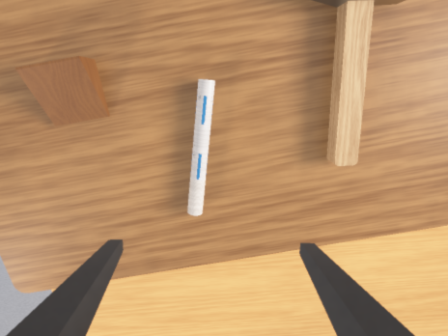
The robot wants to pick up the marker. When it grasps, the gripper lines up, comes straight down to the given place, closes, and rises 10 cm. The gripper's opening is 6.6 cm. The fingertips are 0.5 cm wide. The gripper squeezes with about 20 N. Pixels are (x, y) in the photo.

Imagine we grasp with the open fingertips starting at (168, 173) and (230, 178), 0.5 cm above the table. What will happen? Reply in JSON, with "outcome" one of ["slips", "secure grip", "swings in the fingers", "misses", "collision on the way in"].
{"outcome": "secure grip"}
